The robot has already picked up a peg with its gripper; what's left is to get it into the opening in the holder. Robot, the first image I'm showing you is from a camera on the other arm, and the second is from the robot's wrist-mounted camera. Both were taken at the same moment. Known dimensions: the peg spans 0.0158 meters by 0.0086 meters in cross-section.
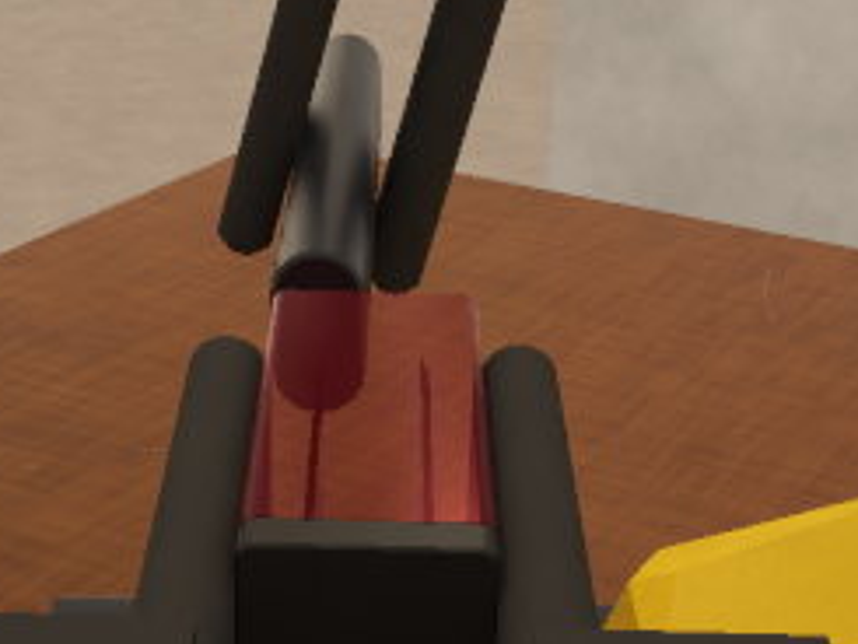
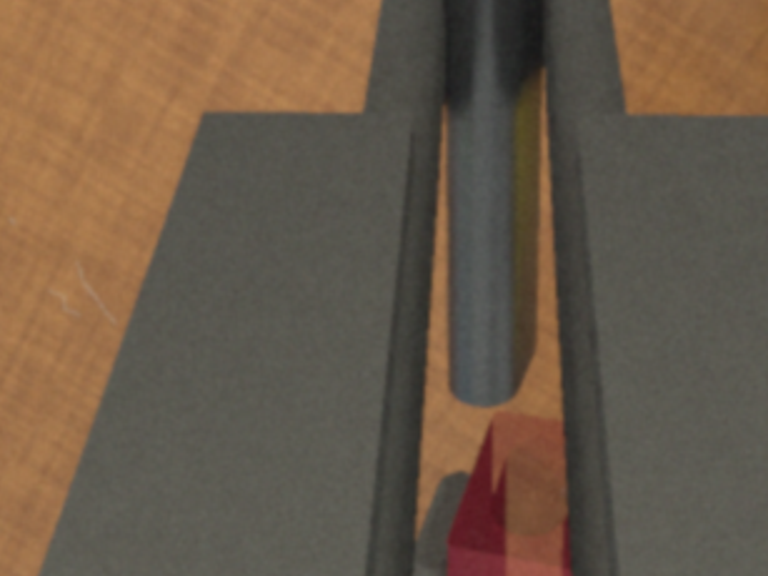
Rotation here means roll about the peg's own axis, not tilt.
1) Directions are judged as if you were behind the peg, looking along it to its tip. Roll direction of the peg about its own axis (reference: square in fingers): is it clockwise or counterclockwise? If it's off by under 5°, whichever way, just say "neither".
Clockwise
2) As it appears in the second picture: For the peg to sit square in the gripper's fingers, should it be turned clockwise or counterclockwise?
Counterclockwise
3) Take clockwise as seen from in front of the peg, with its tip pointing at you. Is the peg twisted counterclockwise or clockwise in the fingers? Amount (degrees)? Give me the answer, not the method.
Counterclockwise, 16°
